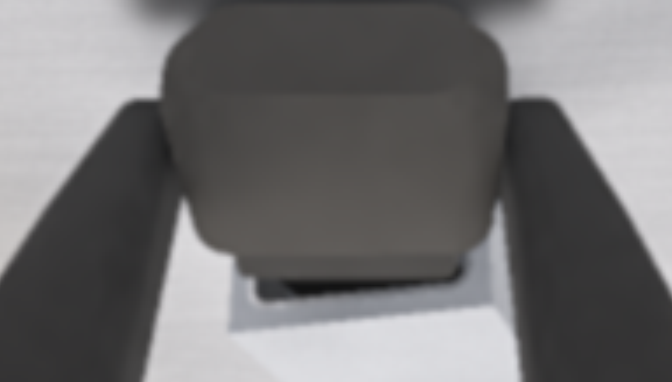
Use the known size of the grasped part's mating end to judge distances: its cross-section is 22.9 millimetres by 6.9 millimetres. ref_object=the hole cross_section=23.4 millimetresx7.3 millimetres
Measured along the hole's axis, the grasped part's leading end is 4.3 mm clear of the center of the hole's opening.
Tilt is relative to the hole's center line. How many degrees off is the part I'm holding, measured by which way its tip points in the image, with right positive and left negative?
-15.2°
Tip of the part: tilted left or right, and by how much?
Left by 15.2°
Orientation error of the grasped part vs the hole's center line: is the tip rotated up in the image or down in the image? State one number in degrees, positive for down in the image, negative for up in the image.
0.4
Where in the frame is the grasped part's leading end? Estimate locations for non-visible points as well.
(347, 245)
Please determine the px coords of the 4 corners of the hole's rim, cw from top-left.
(256, 234), (463, 210), (466, 281), (252, 304)
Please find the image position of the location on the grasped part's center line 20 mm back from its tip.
(341, 166)
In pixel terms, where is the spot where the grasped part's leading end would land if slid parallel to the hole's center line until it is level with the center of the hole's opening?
(358, 259)
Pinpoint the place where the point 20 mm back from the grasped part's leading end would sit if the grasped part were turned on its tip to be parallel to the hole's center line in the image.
(285, 170)
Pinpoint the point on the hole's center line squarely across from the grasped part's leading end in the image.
(346, 243)
